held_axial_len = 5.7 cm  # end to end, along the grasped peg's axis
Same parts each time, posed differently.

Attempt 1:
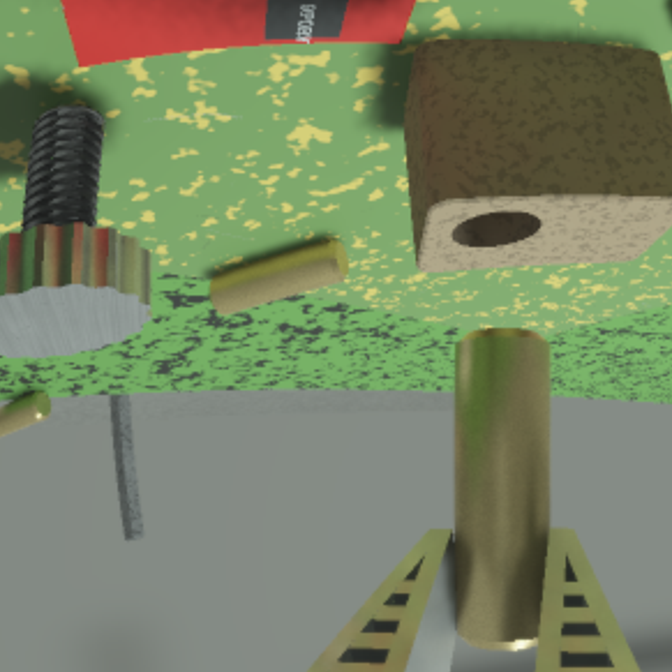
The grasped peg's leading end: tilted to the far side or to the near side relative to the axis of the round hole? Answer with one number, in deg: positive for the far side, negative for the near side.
-1
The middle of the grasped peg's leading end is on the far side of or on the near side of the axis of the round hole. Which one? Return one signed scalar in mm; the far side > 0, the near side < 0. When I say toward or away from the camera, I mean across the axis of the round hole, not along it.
-32

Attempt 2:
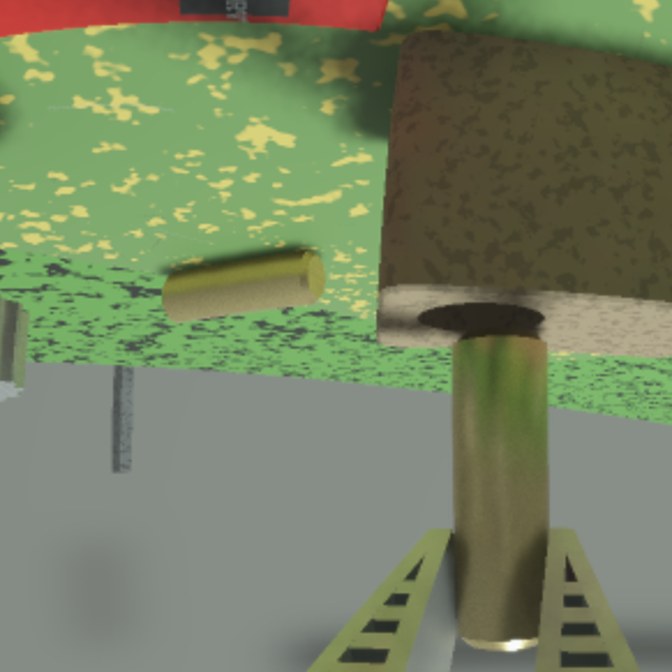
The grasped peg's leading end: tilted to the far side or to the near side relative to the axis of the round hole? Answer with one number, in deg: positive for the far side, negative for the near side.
1
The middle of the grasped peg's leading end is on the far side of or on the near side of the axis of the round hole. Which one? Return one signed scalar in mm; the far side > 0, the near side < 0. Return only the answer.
10

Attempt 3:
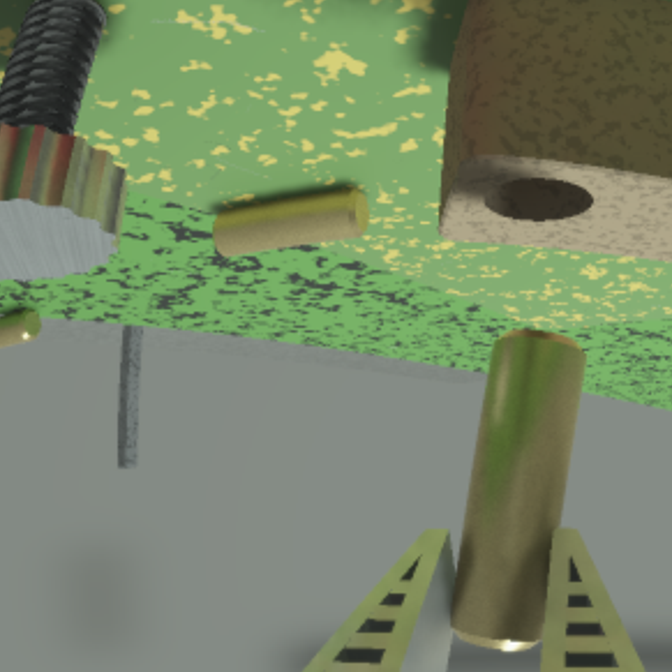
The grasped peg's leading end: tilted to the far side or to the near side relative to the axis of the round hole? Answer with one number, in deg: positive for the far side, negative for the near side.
2
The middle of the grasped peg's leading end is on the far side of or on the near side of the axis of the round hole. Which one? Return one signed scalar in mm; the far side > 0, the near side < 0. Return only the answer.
-3

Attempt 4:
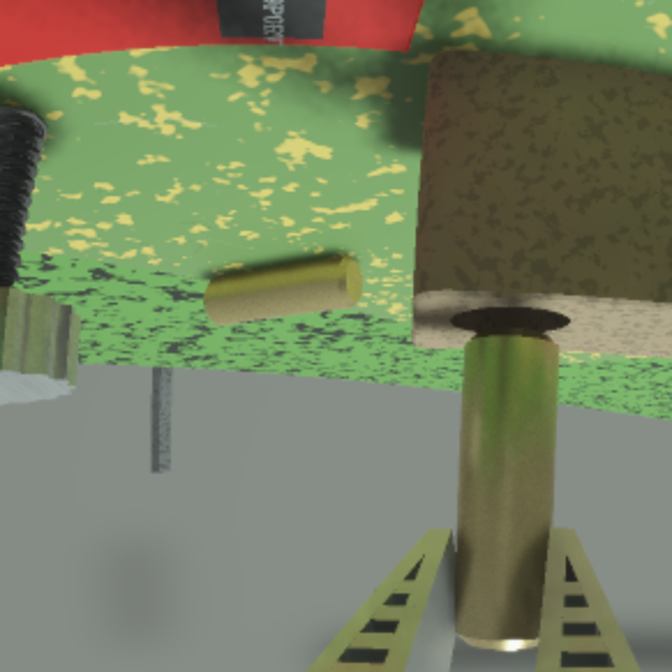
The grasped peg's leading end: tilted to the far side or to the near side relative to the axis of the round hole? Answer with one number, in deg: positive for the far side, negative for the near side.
1
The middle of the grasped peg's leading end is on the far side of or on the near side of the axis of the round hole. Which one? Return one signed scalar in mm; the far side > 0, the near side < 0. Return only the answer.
4
